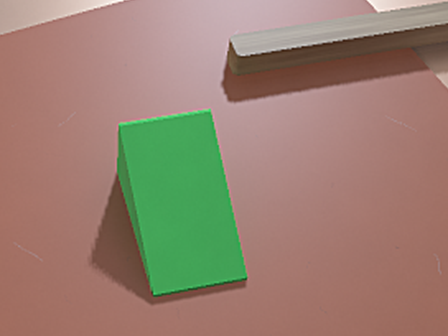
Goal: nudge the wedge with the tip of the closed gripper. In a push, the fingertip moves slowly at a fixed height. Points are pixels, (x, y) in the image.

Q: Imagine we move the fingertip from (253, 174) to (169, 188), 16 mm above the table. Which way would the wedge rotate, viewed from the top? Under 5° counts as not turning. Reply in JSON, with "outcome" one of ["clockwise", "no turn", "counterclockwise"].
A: {"outcome": "no turn"}
